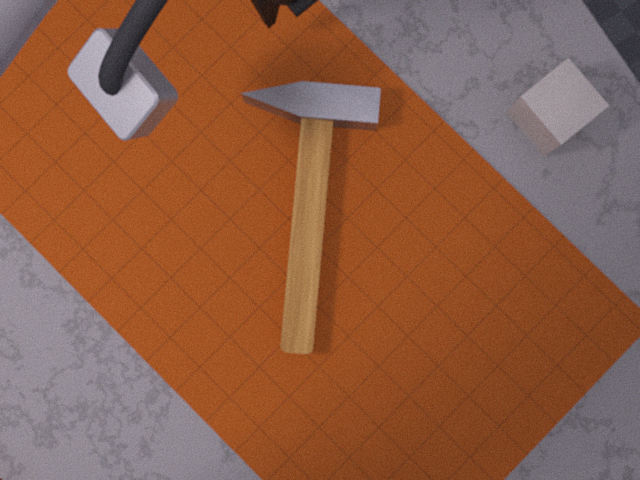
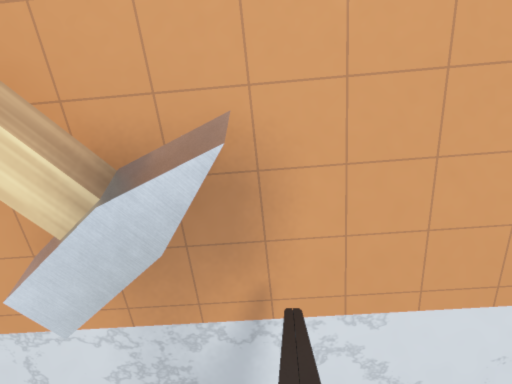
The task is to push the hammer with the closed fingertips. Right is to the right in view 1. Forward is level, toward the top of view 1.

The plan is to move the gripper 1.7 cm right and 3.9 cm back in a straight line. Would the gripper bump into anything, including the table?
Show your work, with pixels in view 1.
Path of the gripper's tip: (270, 24) to (293, 74)
Height above the table: 4.8 cm to 4.8 cm
Nothing is in the way.
Answer: No.
